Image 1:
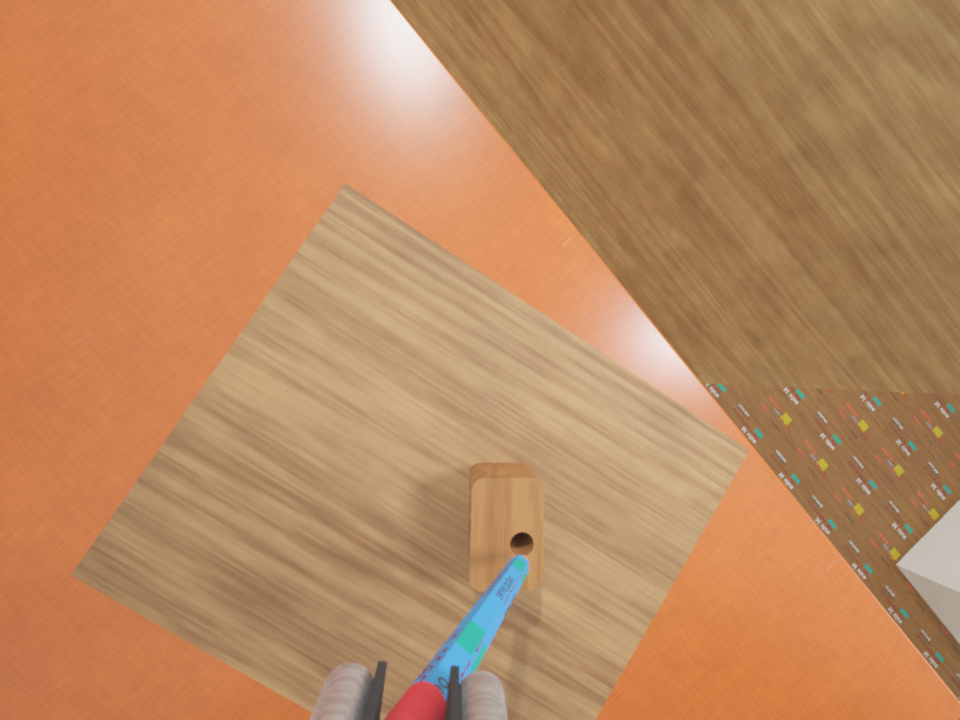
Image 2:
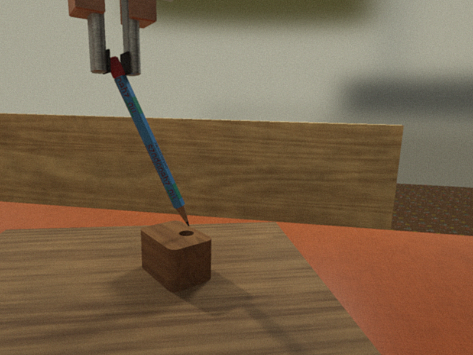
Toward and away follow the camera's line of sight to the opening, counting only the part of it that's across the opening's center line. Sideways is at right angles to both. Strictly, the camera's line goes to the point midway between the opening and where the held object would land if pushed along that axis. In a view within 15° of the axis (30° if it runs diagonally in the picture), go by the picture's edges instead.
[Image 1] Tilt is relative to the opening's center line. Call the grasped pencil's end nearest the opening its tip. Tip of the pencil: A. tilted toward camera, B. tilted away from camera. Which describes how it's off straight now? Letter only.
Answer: B
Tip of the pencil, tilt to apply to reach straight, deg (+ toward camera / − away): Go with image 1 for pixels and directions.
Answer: 19°
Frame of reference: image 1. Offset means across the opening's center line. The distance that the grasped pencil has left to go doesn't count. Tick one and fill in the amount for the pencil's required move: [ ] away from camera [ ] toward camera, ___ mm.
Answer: Toward camera, 3.0 mm
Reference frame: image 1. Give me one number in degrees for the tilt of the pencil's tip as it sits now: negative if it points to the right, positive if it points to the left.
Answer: -13°
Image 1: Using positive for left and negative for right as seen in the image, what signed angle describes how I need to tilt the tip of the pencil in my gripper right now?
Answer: 13°
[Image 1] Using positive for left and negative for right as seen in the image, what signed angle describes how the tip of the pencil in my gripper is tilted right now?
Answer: -13°
